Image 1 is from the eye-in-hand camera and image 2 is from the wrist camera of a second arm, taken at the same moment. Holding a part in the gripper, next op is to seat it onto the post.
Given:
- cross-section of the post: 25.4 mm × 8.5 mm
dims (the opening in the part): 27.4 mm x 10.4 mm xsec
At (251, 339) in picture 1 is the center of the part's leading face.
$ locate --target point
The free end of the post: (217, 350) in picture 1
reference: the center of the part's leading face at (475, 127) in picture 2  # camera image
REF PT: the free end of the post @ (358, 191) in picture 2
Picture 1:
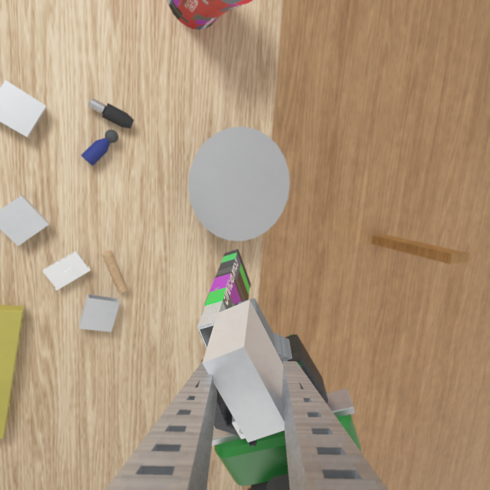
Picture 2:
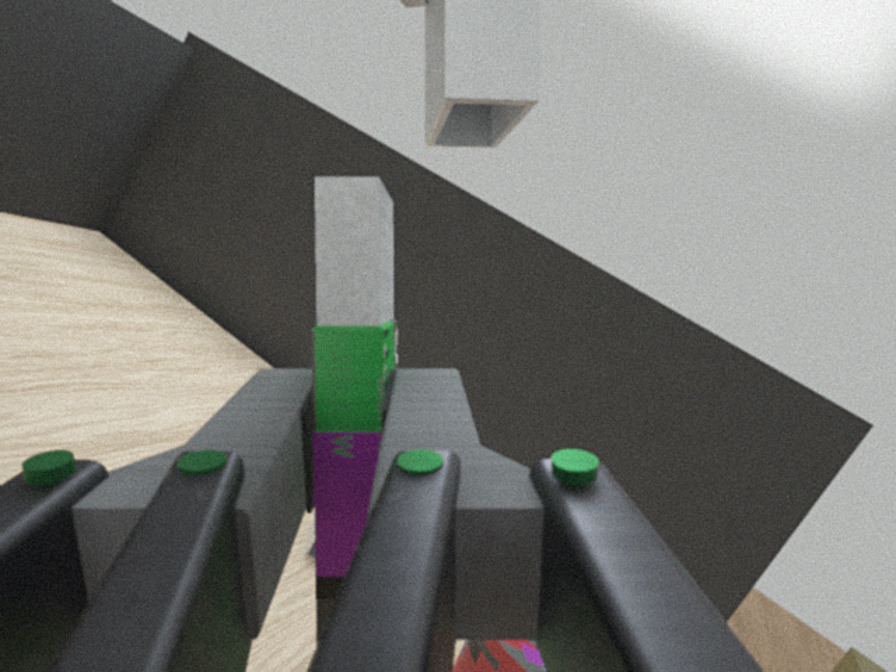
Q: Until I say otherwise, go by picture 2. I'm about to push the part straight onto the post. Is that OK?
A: No. Twist the part 7° clockwise, as seen from its rear end. Move the part 18.1 mm to the left and 6.2 mm toward the viewer. Then guide it straight on.
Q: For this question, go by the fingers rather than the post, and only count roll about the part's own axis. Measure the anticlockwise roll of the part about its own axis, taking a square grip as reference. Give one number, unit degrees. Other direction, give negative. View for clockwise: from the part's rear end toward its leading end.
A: 26
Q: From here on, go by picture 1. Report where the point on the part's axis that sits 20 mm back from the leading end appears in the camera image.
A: (248, 372)
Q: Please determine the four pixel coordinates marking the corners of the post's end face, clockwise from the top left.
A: (197, 326), (216, 321), (236, 372), (218, 377)
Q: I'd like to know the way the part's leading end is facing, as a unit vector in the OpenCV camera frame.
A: [0.07, -0.27, 0.96]
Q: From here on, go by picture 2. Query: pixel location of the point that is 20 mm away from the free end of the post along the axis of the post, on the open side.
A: (357, 55)
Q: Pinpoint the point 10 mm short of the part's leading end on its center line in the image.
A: (475, 63)
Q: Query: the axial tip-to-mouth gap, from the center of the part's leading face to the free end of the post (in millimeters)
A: 11.1
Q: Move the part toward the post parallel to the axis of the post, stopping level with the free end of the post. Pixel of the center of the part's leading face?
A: (474, 197)
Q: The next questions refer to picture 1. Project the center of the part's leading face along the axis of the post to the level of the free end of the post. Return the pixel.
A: (252, 324)
